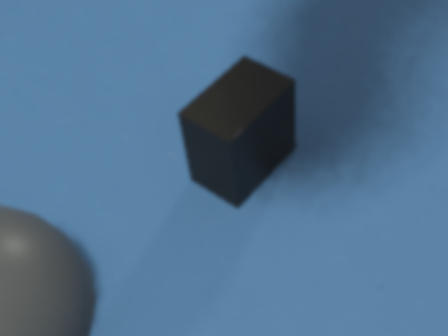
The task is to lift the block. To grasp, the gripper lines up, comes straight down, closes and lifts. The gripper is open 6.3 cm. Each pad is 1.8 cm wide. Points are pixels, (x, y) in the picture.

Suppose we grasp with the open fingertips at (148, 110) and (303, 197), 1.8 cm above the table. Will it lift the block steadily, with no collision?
Yes.
